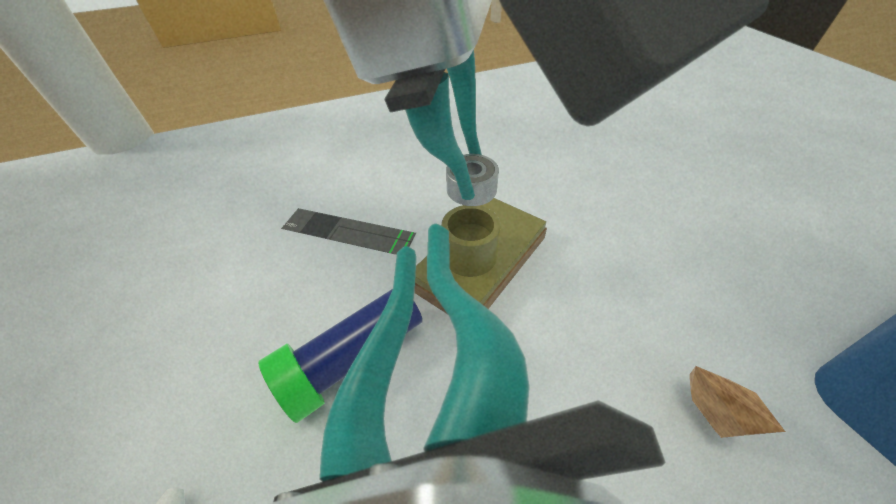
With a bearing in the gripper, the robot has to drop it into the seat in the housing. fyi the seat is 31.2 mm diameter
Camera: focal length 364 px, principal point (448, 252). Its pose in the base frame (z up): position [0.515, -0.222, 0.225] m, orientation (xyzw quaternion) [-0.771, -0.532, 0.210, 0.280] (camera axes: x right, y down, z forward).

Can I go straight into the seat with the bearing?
Yes. It's lined up and straight, so guide it straight in.
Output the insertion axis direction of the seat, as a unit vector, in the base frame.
[0.00, 0.00, -1.00]
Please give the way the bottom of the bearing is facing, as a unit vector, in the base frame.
[0.00, 0.00, -1.00]
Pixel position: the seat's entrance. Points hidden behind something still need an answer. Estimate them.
(470, 223)
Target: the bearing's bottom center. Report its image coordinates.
(471, 189)
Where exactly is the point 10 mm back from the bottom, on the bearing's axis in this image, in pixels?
(472, 175)
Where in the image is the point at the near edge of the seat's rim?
(470, 240)
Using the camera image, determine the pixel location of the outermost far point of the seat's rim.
(471, 208)
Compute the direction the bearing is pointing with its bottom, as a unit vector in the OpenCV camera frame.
[0.02, 0.66, 0.75]
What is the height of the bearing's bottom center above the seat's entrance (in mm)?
29 mm
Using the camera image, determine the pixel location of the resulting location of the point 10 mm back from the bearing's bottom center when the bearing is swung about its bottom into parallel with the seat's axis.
(472, 175)
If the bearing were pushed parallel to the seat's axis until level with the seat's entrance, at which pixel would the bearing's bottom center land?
(470, 223)
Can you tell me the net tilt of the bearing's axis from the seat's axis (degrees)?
0°
